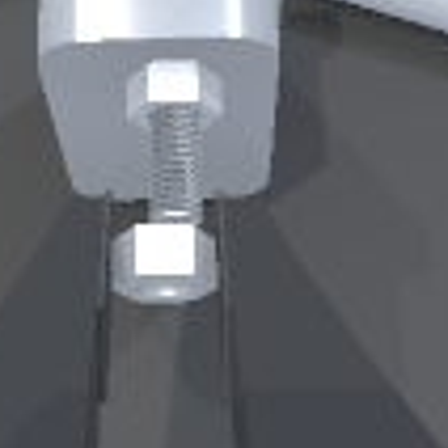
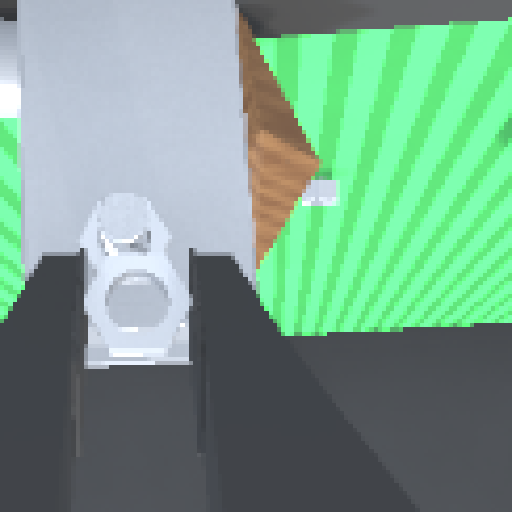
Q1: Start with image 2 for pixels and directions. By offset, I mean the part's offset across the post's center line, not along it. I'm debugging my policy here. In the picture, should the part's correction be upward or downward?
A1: Upward
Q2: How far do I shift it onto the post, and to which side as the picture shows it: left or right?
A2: 1.5 mm to the left
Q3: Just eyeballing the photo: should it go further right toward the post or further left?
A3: It should go further left.
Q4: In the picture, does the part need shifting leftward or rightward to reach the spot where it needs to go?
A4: It needs shifting leftward.
